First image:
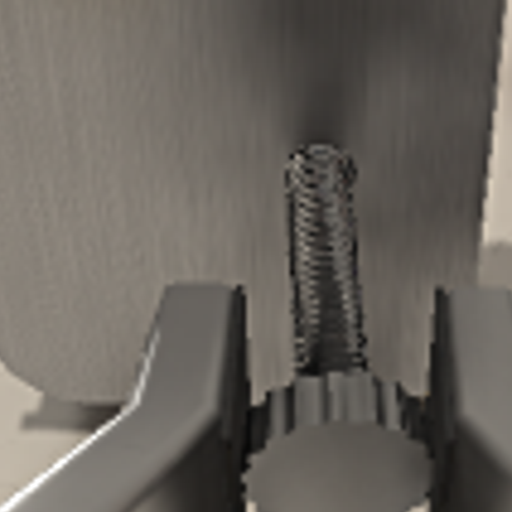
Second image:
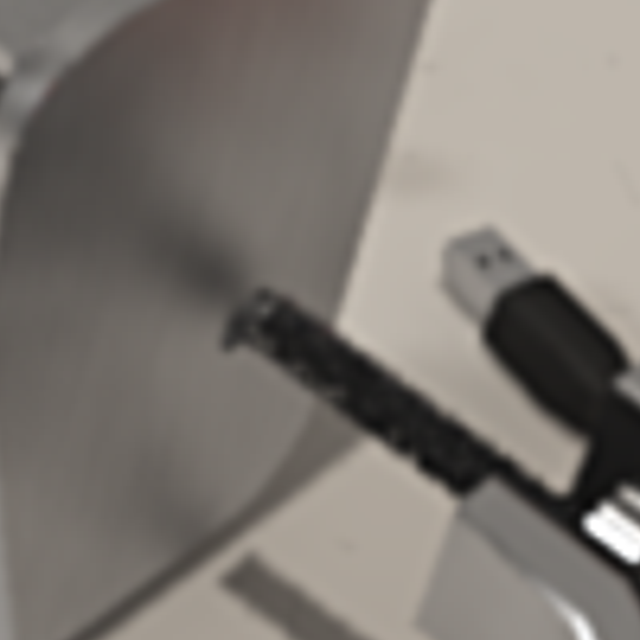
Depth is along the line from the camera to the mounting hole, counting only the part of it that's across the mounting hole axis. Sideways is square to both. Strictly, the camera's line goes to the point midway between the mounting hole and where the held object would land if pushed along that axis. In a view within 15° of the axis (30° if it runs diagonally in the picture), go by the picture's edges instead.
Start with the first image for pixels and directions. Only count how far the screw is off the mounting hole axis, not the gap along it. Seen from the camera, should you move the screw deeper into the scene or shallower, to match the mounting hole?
Deeper
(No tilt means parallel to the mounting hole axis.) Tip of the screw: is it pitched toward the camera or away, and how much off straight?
Toward, 3°
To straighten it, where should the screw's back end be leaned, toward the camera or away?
It should be leaned toward the camera.
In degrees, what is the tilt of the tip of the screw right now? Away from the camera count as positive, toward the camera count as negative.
-3°
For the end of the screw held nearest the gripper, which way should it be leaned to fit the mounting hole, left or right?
left
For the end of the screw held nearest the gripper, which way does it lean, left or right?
right
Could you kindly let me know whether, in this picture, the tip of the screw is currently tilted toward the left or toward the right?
The tip is tilted toward the left.
